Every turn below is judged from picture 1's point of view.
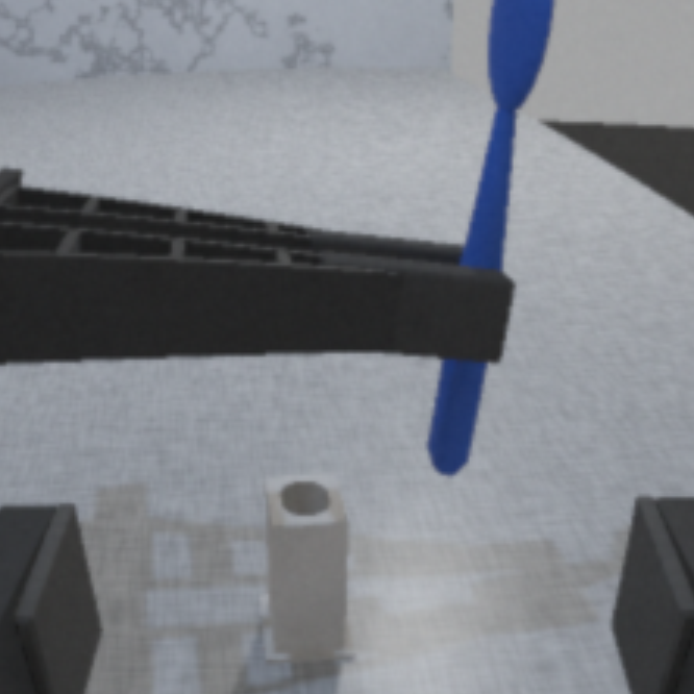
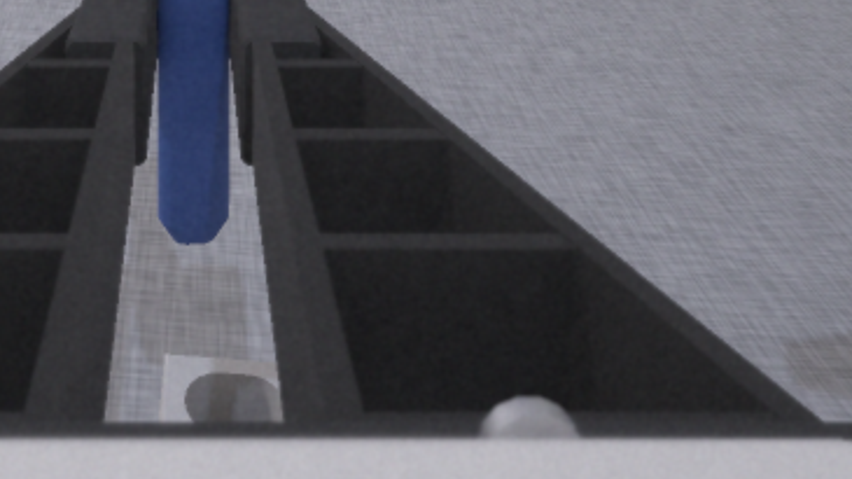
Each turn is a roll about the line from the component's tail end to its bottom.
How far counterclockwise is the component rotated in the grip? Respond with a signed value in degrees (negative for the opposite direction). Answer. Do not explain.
6
